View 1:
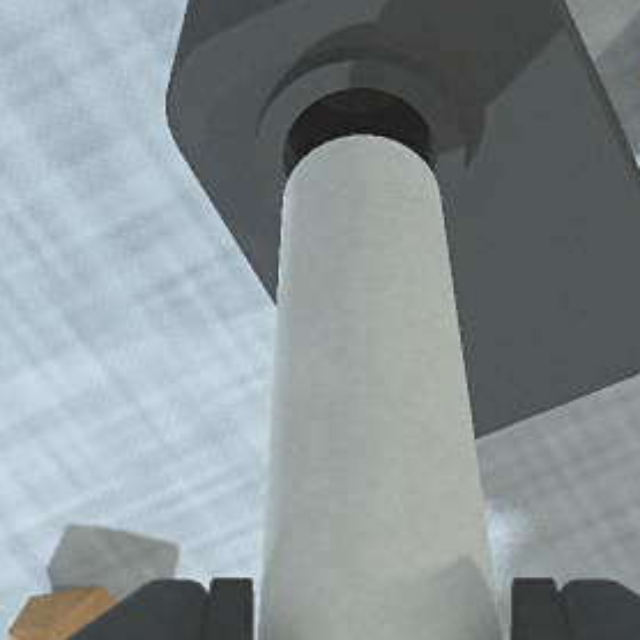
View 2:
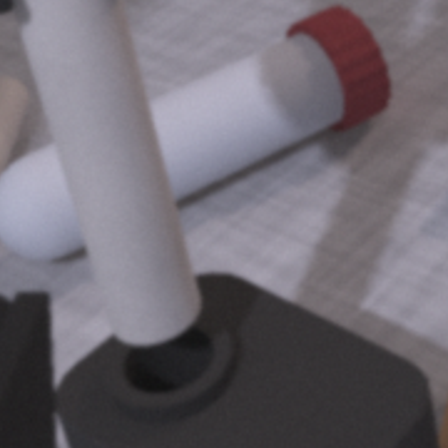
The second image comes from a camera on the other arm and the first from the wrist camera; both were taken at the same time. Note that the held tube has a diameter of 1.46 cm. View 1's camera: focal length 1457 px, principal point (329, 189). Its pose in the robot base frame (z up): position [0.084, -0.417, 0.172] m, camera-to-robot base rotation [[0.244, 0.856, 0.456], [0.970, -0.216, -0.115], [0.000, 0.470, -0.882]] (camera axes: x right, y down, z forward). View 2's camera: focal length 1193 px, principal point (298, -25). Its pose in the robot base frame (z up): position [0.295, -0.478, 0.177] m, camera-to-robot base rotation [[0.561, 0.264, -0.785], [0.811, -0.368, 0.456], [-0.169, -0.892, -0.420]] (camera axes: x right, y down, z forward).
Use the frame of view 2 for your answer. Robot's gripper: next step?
It's lined up and straight, so push it straight in.

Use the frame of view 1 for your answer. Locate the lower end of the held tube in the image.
(361, 206)

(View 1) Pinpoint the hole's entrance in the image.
(359, 158)

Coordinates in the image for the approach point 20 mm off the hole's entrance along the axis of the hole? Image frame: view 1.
(363, 262)

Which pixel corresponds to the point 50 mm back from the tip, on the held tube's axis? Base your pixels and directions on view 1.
(377, 592)

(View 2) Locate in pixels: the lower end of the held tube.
(155, 311)

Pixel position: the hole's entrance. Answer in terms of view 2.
(168, 358)

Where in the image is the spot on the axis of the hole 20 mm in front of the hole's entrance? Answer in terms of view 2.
(141, 260)

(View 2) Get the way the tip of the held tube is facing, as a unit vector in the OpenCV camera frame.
[0.17, 0.89, 0.42]

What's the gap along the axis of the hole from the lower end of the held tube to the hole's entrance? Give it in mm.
9.8 mm

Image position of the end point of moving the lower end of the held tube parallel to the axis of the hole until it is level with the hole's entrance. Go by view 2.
(168, 358)

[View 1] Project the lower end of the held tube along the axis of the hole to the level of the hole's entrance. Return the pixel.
(359, 158)
